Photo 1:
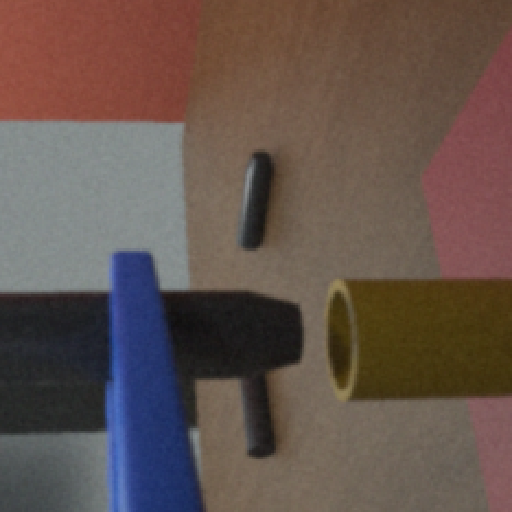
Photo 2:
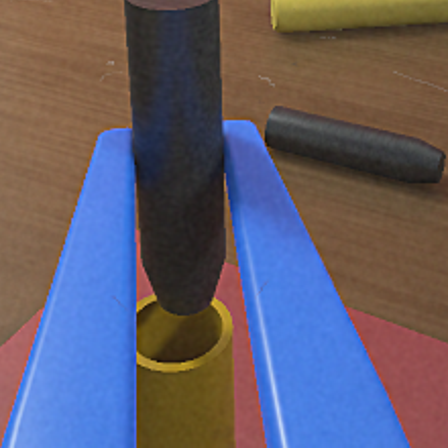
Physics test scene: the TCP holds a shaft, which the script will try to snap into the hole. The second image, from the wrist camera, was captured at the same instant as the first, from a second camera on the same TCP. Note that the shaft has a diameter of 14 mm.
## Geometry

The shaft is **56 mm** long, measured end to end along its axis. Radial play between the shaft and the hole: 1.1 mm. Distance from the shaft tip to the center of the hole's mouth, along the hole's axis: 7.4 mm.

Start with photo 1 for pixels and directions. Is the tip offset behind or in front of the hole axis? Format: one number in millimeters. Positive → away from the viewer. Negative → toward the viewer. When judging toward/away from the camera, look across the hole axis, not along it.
-2
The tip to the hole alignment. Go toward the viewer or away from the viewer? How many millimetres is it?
Away, 2 mm
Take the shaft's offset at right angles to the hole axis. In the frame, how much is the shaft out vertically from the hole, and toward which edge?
1 mm, toward the top edge
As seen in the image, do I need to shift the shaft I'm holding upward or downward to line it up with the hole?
downward
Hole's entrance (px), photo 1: (339,339)
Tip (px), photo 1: (297,333)
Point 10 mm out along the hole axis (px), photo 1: (279,340)
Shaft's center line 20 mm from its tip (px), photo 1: (173,335)
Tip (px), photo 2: (185,295)
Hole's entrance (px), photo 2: (175,328)
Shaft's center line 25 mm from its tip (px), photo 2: (179,169)
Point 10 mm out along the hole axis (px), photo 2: (173,280)
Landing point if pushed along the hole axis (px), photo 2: (187,330)
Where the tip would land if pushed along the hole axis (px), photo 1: (341,332)
